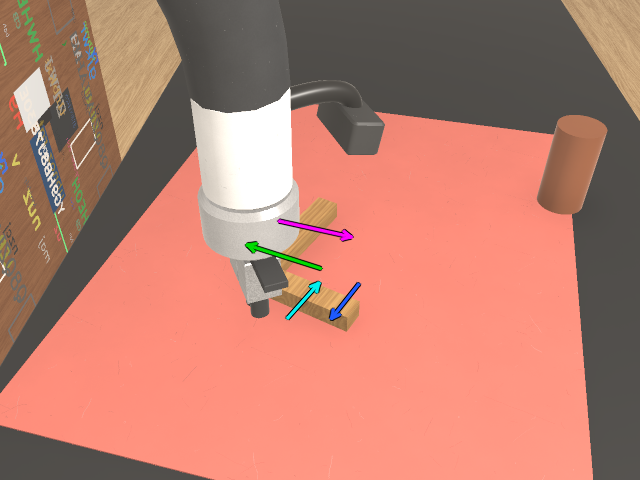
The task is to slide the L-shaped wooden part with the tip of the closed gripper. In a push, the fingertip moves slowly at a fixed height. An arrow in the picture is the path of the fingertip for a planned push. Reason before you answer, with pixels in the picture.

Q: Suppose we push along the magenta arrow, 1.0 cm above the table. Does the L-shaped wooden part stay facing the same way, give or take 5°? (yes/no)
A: Center of mass: (299, 262)
Path: (279, 221) to (350, 236)
Looking along the push, its line passes 4.7 cm left of the center of mass.
Pushing on the left turns it clockwise.
Answer: no
